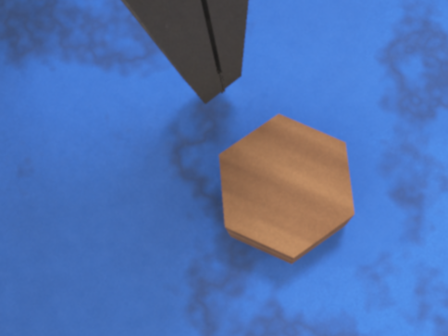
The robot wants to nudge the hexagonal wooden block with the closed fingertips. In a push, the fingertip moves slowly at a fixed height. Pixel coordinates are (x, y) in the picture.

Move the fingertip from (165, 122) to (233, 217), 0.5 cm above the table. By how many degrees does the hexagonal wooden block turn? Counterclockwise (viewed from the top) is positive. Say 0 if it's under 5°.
28
